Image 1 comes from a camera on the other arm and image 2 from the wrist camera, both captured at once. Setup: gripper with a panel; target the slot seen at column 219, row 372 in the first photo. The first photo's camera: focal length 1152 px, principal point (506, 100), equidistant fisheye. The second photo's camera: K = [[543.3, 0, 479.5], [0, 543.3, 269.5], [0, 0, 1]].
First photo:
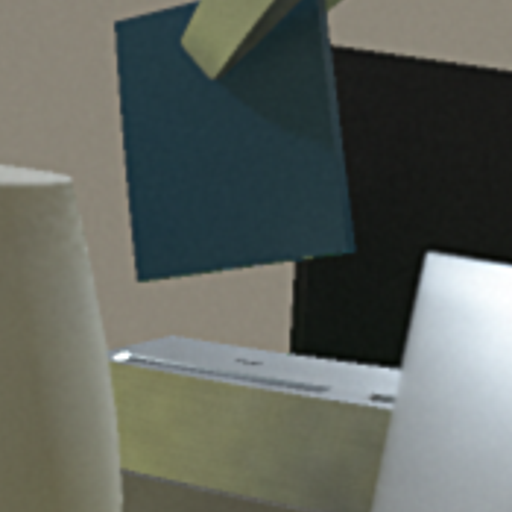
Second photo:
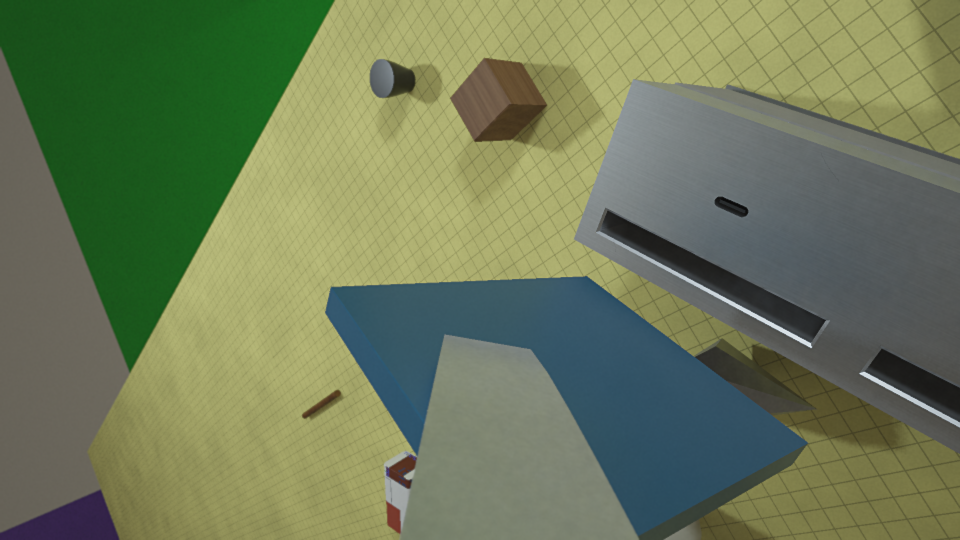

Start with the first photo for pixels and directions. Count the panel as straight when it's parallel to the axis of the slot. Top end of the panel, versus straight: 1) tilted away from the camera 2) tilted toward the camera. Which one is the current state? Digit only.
1
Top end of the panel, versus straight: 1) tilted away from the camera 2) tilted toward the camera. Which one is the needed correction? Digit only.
2
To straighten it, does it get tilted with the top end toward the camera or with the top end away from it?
Top toward
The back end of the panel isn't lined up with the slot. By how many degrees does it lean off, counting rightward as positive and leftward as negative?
-10°
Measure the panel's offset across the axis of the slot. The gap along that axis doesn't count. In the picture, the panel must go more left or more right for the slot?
More left
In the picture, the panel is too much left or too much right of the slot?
Too much right
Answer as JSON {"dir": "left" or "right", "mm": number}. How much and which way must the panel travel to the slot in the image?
{"dir": "left", "mm": 4.6}
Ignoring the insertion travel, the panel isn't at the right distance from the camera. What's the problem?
It's too close to the camera.
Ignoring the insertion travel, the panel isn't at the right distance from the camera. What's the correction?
Move it farther from the camera.
